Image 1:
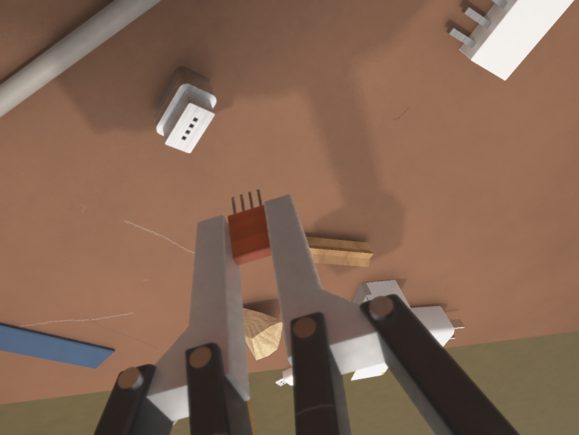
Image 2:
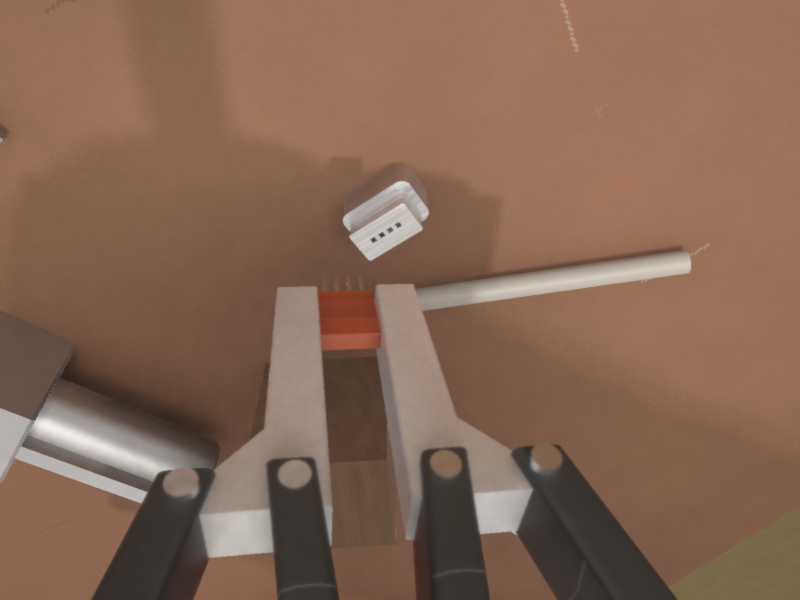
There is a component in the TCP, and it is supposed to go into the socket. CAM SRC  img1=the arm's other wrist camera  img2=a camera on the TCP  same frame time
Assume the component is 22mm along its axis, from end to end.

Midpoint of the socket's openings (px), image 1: x=189, y=129
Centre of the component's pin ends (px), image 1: x=245, y=194
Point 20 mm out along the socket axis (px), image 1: x=198, y=167
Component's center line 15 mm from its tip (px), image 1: x=252, y=234
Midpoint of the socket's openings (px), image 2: x=385, y=232
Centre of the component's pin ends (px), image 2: x=341, y=278
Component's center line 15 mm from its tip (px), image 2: x=347, y=319
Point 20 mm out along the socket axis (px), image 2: x=386, y=277
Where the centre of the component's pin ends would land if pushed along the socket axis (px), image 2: x=347, y=208
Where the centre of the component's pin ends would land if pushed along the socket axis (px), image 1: x=225, y=132
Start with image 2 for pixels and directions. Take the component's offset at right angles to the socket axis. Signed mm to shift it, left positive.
-9.8 mm
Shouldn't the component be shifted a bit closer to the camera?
No
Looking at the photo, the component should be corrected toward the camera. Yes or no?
No
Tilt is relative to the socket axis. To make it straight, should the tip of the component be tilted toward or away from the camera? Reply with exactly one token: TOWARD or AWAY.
TOWARD
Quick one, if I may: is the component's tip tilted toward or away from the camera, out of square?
Away
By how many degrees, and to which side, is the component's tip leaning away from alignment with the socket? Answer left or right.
7 degrees, left
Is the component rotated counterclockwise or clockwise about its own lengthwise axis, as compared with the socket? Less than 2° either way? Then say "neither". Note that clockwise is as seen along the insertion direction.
Clockwise
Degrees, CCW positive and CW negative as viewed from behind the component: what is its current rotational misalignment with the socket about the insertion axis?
-38°
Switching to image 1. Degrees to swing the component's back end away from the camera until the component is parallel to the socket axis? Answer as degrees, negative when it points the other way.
-4
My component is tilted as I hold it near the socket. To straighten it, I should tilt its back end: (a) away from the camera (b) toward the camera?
b
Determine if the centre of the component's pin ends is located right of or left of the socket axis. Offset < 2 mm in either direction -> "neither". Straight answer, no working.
Right
